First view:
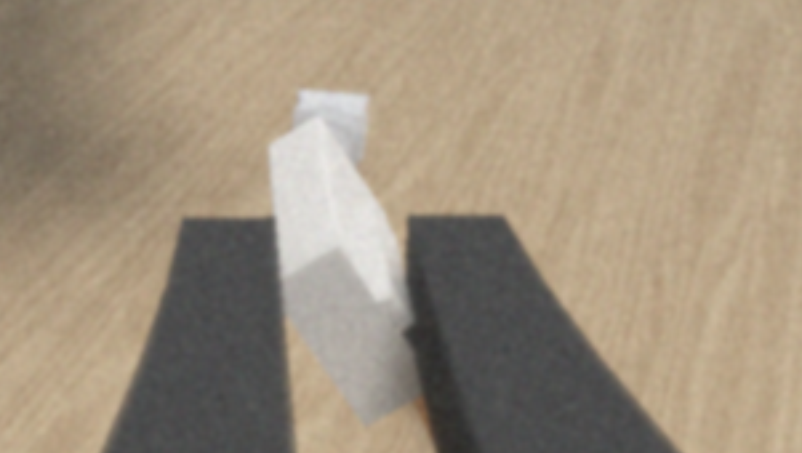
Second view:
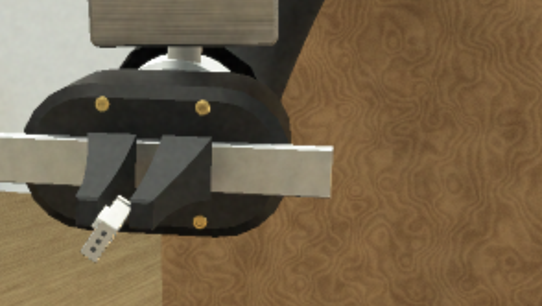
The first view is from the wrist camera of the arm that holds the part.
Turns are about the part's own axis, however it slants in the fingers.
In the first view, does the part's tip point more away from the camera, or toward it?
Away
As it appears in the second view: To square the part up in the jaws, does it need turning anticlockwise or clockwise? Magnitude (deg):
31.9 degrees anticlockwise
